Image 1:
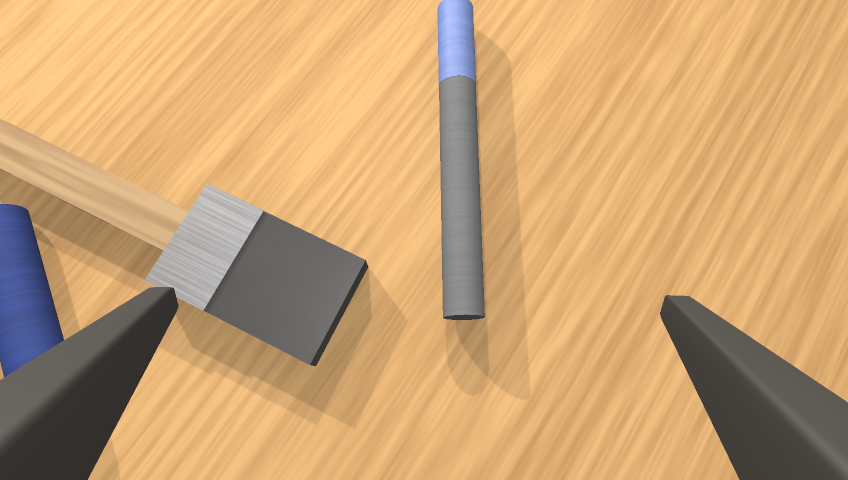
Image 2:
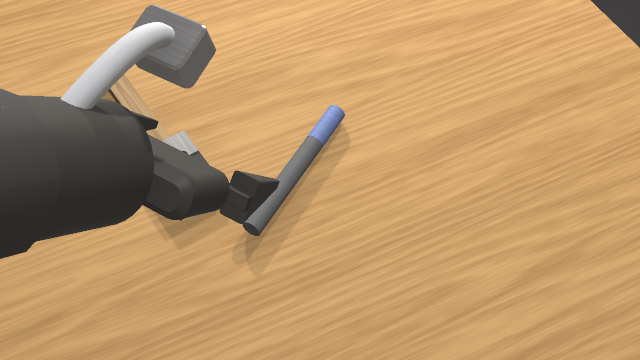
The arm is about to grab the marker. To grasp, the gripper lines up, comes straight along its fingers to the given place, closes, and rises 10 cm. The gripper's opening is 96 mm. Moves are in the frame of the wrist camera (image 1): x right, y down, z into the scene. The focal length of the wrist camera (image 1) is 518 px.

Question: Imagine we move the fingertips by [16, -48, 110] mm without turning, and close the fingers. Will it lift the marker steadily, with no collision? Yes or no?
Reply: Yes
